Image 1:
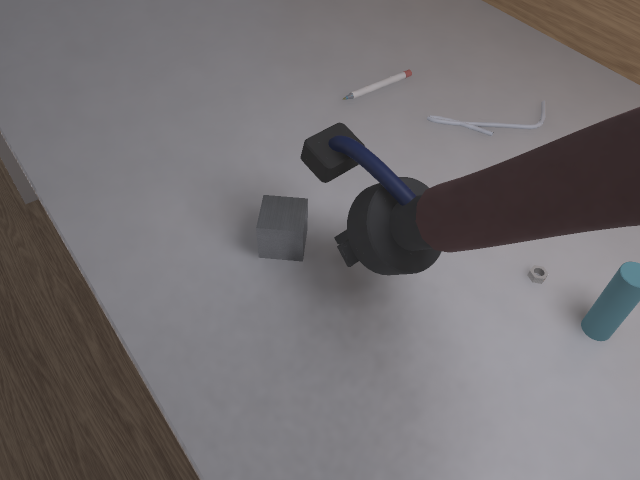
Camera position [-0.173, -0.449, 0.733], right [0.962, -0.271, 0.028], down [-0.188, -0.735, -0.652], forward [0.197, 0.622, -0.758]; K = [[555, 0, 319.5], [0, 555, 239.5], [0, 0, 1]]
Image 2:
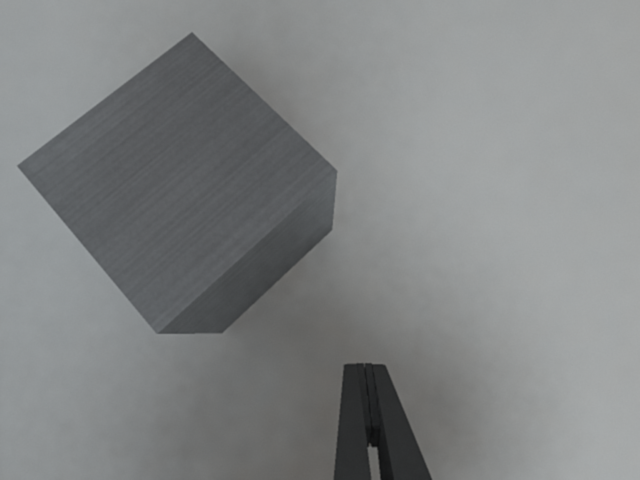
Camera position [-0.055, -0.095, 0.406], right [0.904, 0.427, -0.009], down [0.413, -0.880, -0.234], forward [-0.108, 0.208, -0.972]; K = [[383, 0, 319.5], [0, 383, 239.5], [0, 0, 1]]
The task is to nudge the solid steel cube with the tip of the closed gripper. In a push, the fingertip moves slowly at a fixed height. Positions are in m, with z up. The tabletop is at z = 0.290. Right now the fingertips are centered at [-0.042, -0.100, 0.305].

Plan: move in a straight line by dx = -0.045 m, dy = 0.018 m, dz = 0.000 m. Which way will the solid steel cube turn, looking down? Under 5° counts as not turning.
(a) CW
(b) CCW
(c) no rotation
c
